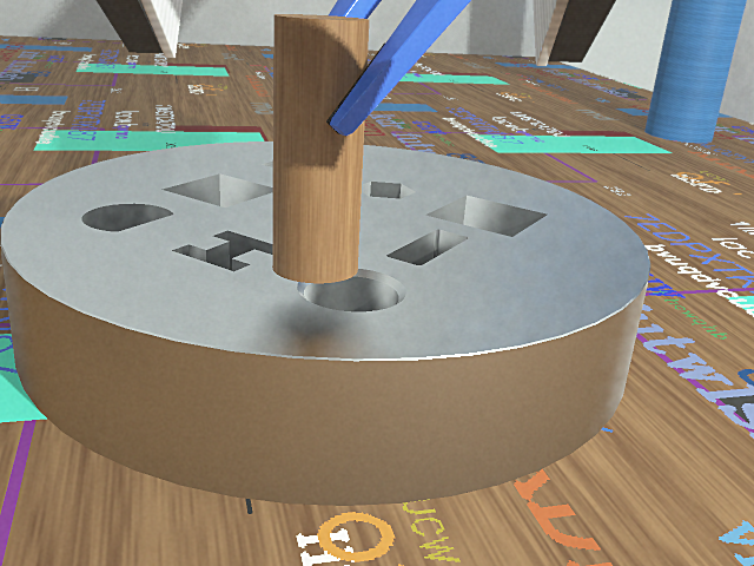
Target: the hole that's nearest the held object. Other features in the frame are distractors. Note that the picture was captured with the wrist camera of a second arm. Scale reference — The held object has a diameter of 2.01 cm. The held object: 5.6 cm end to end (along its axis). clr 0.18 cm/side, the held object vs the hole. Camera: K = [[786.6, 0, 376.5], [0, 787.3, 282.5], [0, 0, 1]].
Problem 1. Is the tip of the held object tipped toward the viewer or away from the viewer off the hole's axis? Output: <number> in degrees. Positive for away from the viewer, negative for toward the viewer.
-2
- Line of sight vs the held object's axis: 70°
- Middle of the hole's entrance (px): (351, 288)
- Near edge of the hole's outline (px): (351, 308)
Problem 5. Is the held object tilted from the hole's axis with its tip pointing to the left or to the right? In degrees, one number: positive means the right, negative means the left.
1
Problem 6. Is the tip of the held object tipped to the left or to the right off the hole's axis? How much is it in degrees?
1° right
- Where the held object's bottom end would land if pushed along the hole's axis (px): (314, 297)
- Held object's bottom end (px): (315, 268)
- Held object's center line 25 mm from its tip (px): (318, 163)
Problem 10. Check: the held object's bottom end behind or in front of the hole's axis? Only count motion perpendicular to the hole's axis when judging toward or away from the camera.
In front
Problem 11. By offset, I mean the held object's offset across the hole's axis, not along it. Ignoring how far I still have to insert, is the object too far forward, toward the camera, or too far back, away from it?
It's too far forward.
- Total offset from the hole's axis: 11 mm
